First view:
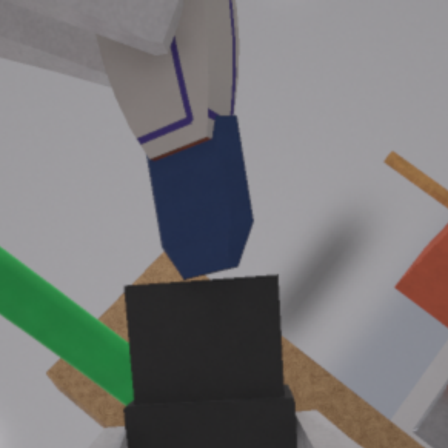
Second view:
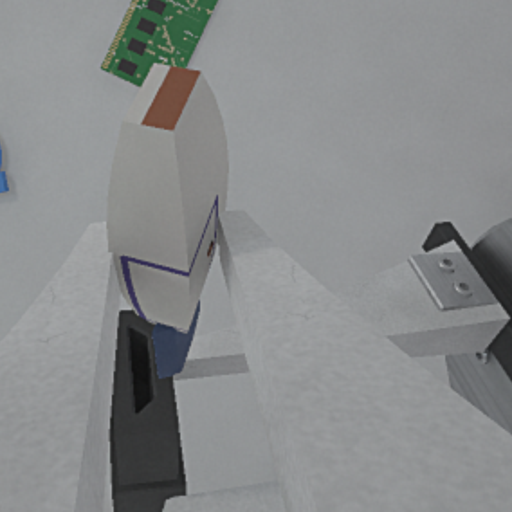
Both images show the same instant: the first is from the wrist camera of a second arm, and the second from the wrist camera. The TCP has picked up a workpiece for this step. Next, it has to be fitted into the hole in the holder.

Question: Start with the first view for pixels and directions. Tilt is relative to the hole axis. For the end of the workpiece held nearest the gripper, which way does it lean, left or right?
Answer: left
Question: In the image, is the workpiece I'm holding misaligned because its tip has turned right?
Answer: Yes
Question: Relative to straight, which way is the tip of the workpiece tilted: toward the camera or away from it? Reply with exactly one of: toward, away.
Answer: toward
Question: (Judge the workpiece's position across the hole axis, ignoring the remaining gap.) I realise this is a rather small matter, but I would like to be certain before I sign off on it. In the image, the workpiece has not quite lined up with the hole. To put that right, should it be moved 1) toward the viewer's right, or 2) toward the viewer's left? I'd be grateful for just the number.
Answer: 2
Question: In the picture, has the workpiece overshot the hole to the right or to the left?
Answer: It has overshot to the right.
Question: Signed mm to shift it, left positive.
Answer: 0.8 mm
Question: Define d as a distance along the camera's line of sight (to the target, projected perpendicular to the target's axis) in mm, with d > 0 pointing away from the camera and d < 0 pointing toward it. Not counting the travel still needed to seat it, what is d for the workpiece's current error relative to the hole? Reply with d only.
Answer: -7.9
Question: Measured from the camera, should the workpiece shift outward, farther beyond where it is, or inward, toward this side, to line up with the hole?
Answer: Outward
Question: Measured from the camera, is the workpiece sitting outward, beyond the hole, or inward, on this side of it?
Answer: Inward
